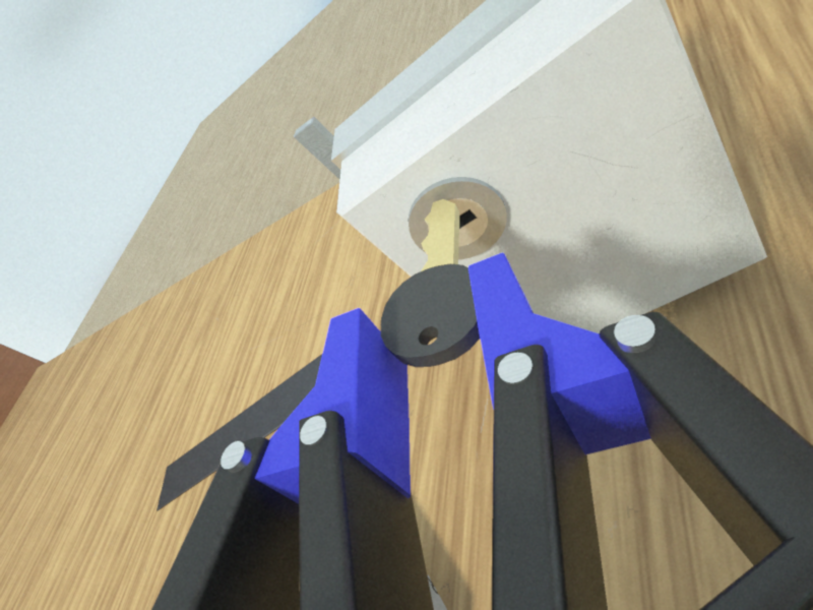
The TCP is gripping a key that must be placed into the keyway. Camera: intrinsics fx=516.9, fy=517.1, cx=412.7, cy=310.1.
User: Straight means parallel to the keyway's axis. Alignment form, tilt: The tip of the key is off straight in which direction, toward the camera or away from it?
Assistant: The tip is off straight by 3° toward the camera.

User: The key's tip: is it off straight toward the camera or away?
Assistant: Toward, by 3°.

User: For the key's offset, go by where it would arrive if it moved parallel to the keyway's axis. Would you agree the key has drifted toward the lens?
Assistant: Yes

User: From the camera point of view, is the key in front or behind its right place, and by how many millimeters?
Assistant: In front, 7.6 mm

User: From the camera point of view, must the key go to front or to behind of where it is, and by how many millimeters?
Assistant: To behind, 7.6 mm

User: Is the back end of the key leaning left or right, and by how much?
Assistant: Left, 7°

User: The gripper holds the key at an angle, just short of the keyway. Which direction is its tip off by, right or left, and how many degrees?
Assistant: Right, 7 degrees

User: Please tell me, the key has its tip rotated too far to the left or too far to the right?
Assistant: Too far to the right.

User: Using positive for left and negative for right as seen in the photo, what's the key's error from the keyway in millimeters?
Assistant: +3.4 mm

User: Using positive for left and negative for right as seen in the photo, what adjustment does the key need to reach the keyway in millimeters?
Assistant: -3.4 mm

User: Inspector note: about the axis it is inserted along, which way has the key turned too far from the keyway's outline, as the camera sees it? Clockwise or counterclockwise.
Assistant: clockwise

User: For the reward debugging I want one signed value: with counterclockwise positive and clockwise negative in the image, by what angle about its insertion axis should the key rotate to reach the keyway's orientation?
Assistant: 12°
